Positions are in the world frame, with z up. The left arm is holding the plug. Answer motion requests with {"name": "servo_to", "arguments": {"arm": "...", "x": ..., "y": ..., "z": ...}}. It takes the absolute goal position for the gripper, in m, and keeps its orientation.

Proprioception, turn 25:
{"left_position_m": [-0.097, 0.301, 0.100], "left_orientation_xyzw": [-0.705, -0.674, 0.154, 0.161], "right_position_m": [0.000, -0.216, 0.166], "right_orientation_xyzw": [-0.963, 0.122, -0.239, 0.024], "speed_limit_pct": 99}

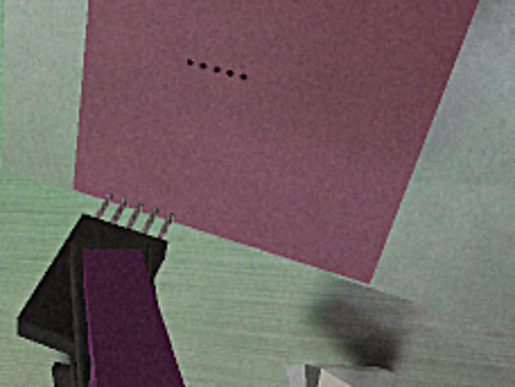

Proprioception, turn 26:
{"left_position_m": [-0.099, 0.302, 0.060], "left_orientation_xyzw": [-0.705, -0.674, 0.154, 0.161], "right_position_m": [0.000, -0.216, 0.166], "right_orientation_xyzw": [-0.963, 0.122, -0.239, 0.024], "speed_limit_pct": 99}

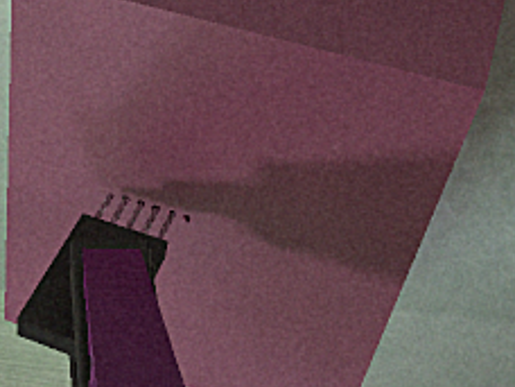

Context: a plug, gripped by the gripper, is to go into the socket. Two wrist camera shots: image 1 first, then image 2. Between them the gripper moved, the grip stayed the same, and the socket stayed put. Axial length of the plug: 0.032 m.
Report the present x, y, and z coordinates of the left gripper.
[-0.099, 0.302, 0.060]
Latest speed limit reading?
99%
